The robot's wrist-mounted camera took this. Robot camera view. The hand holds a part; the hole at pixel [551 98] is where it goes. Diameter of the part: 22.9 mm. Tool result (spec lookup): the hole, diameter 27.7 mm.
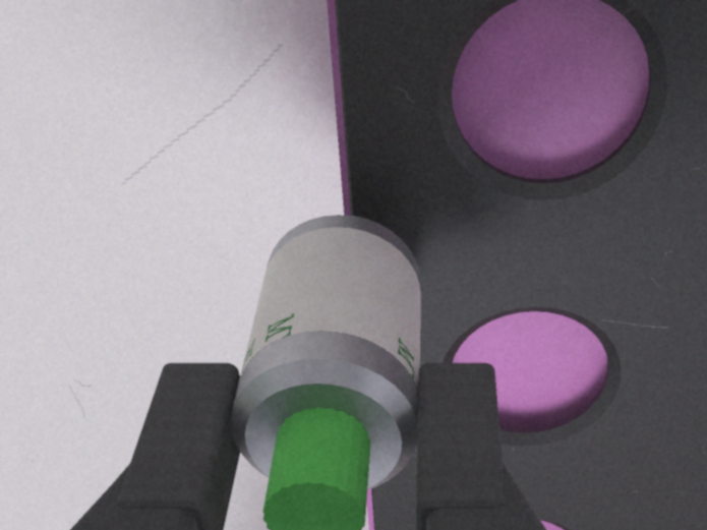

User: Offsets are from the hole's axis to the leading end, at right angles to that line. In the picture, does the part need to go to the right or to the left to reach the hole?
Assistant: It needs to go to the right.
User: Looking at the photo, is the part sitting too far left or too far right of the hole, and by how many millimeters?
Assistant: Too far left, 30.4 mm
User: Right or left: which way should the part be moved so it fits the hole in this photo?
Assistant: right
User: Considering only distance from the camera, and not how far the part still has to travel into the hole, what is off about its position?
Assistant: It is too far from the camera
